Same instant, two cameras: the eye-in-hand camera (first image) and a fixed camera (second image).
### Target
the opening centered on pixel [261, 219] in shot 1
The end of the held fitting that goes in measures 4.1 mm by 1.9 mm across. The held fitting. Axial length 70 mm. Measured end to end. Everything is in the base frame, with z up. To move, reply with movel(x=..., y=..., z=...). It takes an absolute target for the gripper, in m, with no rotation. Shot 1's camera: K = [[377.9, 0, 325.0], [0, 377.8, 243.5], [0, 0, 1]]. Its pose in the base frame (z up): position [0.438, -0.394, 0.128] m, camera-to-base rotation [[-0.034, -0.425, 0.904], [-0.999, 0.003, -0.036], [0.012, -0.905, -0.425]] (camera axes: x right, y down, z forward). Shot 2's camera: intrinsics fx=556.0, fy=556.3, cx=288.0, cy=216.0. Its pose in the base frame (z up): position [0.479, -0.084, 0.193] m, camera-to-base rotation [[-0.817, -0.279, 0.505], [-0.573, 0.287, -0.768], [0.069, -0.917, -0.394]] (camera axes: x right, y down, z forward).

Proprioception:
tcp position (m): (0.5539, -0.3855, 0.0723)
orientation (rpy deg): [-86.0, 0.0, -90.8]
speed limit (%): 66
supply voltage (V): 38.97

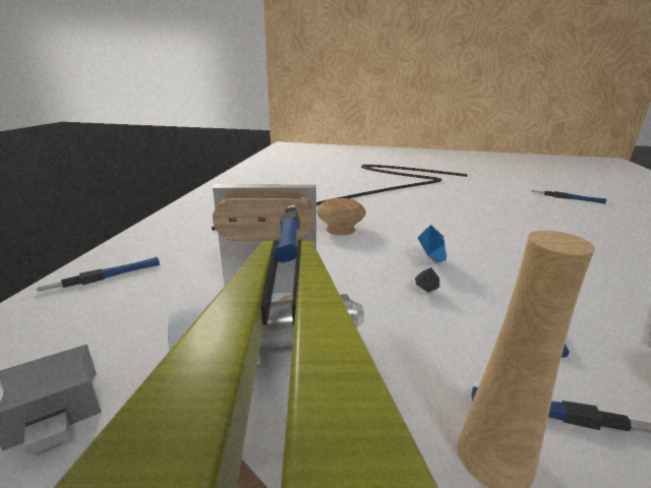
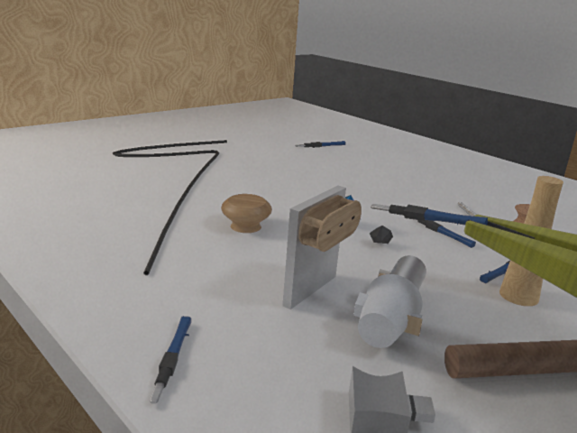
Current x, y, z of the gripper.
(0.5539, -0.3855, 0.0723)
